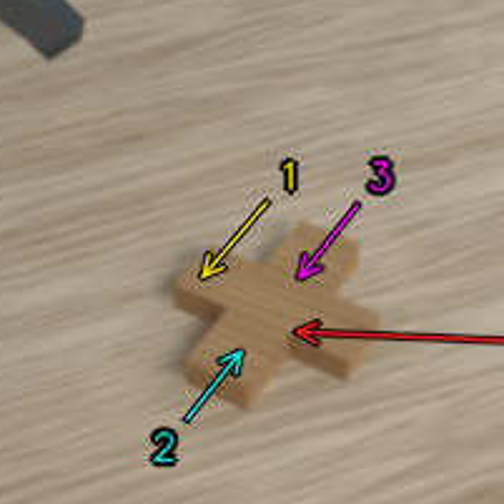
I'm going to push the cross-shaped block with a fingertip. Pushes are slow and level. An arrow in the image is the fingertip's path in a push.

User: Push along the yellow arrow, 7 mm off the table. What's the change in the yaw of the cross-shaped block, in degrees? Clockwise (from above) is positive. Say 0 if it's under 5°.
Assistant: -23
